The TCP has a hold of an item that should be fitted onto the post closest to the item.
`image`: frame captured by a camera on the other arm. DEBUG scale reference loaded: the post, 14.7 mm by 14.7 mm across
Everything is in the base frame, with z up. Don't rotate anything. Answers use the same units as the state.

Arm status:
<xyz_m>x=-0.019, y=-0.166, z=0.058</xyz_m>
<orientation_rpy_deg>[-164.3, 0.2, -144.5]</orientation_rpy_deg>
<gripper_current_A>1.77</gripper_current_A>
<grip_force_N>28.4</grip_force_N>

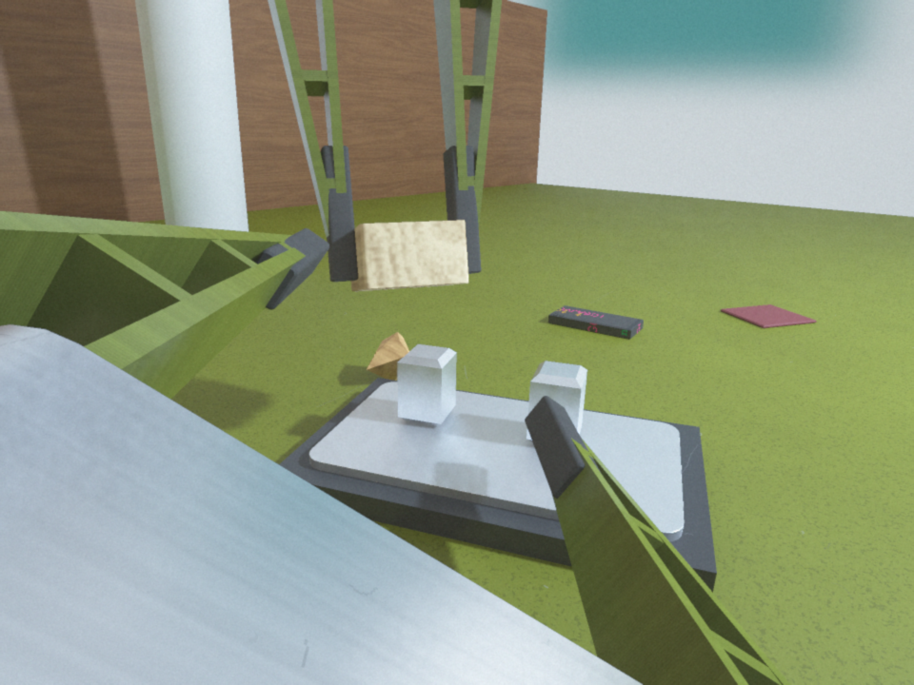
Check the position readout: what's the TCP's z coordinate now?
0.058 m

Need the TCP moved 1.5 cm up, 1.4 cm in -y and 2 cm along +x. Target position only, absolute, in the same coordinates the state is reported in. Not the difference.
x=0.001, y=-0.180, z=0.073
